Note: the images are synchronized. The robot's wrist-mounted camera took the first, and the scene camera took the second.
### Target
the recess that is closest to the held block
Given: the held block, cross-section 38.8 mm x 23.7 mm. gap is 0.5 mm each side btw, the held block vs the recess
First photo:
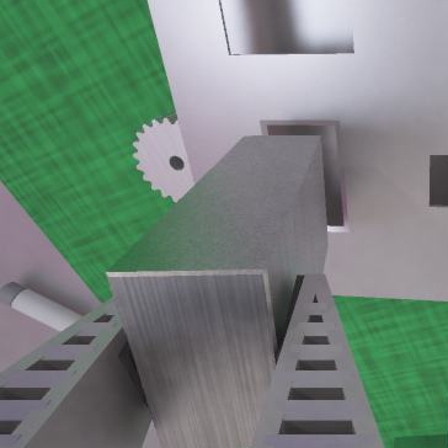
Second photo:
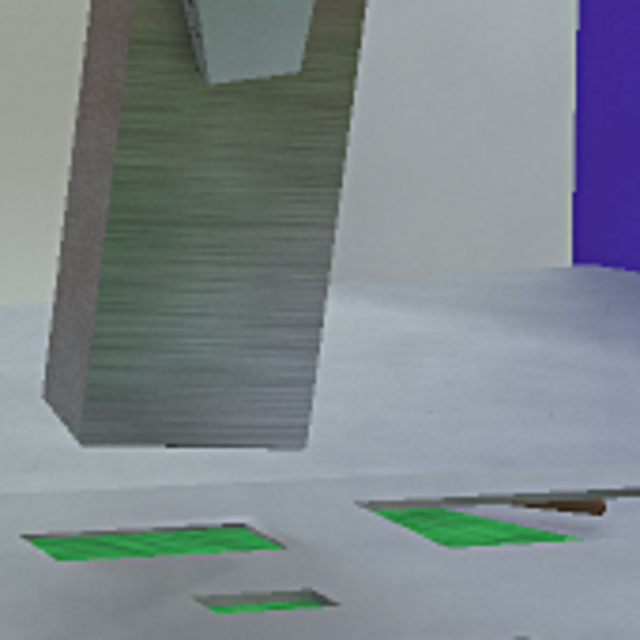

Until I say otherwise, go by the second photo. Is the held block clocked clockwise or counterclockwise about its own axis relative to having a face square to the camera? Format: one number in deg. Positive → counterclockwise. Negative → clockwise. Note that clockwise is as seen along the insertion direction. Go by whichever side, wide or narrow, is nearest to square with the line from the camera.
+19
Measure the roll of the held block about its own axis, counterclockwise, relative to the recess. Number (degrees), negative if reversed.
-2
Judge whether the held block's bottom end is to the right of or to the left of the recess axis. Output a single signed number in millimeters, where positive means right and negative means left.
+2.4
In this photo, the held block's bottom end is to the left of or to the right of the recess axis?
Right
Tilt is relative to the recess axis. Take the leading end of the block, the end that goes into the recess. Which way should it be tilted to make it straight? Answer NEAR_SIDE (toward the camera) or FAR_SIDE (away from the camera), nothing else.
NEAR_SIDE
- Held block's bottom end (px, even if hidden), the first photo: (289, 193)
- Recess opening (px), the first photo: (306, 179)
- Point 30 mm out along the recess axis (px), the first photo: (279, 215)
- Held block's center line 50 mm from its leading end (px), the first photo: (254, 269)
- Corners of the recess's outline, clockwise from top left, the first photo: (265, 125), (334, 126), (343, 227), (282, 225)
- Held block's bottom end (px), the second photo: (173, 425)
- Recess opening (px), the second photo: (156, 537)
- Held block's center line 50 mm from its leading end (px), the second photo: (210, 131)
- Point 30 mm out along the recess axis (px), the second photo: (160, 356)
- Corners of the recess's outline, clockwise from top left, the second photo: (18, 530), (244, 518), (295, 545), (62, 558)
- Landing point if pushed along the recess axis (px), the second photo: (170, 536)
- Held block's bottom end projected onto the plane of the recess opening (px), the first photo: (305, 172)
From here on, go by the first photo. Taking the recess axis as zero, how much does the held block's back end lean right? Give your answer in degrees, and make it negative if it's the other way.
+10
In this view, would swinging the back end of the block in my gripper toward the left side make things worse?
No
